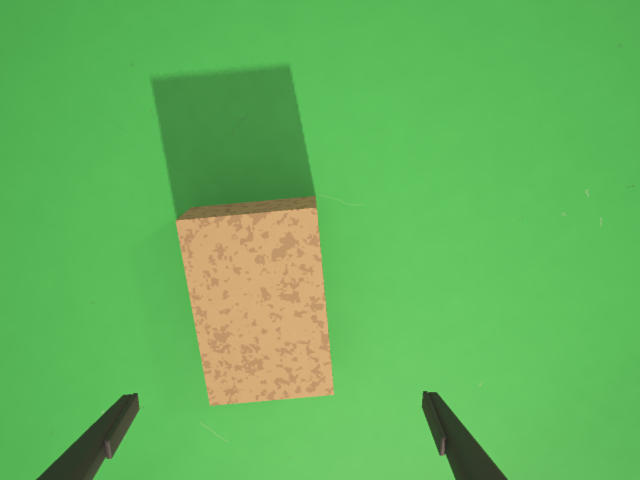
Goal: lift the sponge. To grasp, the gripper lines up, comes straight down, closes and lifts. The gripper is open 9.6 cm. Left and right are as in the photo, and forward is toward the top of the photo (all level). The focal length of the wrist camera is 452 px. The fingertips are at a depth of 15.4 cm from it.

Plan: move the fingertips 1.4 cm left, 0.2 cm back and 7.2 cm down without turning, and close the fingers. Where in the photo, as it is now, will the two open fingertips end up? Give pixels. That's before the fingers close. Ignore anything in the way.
(163, 312) and (359, 311)

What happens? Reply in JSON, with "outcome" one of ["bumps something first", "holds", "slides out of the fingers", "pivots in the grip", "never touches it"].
{"outcome": "holds"}

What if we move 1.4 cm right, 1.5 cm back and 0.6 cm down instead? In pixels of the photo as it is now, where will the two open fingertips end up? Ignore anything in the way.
(189, 425) and (454, 422)

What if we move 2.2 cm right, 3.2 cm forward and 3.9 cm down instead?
(221, 270) and (458, 269)

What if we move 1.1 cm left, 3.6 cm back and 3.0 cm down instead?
(148, 430) and (374, 428)
